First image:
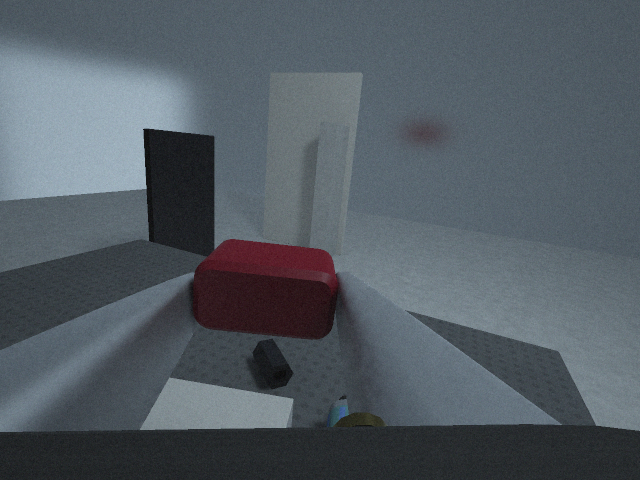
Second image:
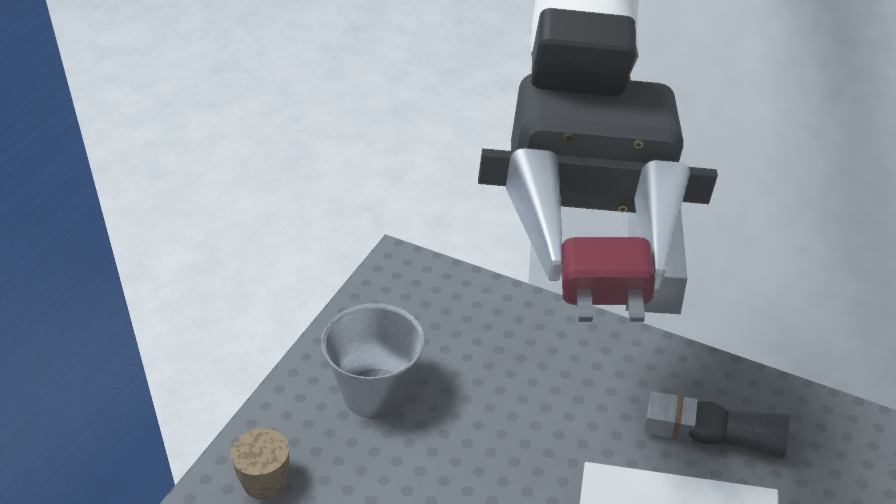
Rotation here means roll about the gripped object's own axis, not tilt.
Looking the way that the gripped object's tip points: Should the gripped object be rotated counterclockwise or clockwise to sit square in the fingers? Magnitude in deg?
Counterclockwise, 7 deg

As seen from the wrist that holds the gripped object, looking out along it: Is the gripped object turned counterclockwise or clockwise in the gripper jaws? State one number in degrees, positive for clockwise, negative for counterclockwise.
7
